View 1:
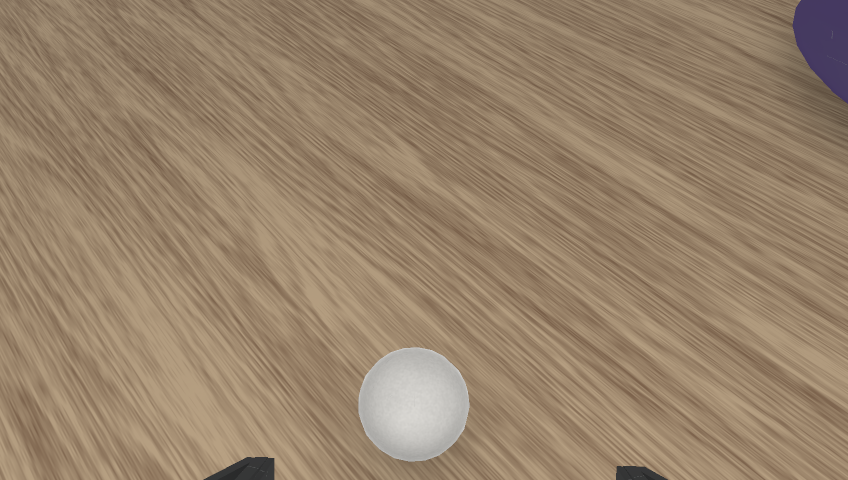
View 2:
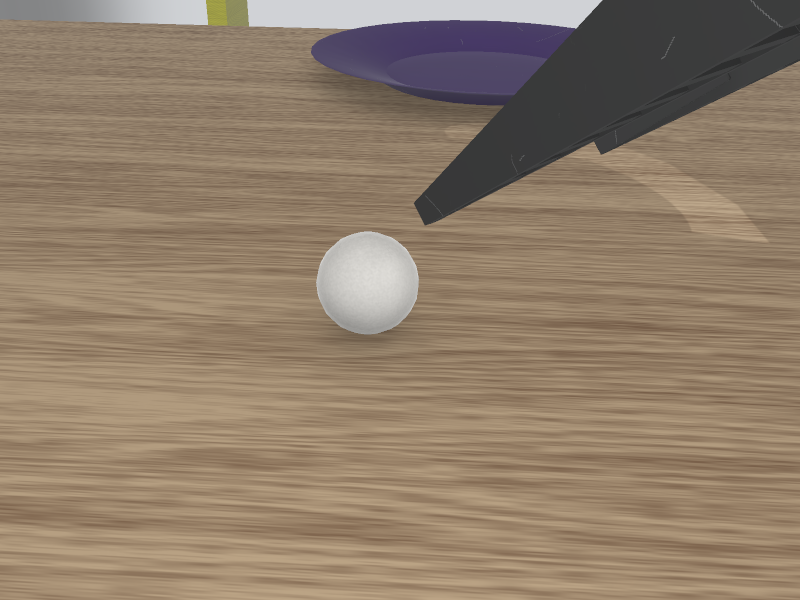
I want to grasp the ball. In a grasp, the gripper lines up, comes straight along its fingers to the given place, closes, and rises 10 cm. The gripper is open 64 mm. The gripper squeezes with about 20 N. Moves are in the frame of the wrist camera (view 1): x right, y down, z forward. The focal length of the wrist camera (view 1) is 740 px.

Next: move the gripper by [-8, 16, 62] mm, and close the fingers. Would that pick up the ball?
No
